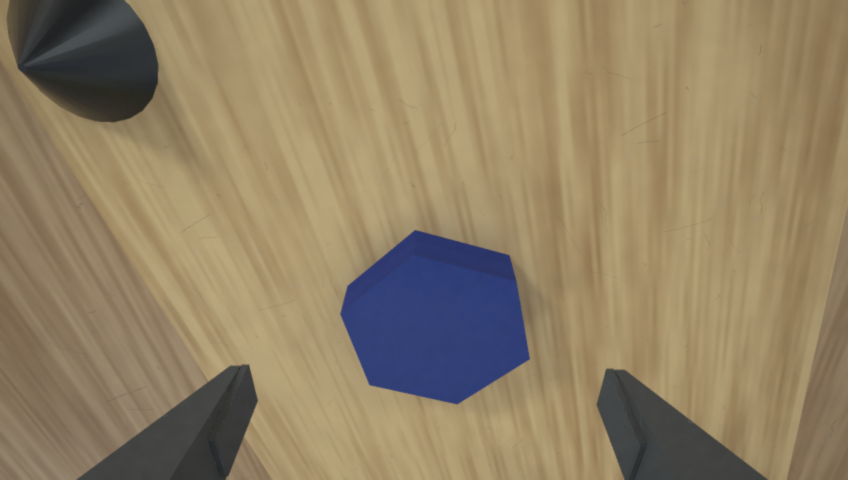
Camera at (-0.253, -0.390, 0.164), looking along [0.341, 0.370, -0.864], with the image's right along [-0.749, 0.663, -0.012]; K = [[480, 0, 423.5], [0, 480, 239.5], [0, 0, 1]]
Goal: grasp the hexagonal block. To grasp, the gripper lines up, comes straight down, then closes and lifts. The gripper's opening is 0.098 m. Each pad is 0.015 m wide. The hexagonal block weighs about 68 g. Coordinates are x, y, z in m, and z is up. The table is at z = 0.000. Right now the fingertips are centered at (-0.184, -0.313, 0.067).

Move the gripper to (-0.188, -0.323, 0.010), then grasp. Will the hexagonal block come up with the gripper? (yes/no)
no

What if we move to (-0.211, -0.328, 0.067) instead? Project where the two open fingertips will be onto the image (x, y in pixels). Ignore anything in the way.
(276, 299) and (665, 302)

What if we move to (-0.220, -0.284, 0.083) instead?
(416, 422) and (807, 427)

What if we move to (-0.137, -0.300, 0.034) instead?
(231, 392) and (485, 395)

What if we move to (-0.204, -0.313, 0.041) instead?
(321, 288) and (632, 291)

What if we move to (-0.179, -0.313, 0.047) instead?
(264, 342) and (569, 345)

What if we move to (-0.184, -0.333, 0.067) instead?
(196, 342) and (561, 346)

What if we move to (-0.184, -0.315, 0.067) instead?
(247, 377) and (596, 381)
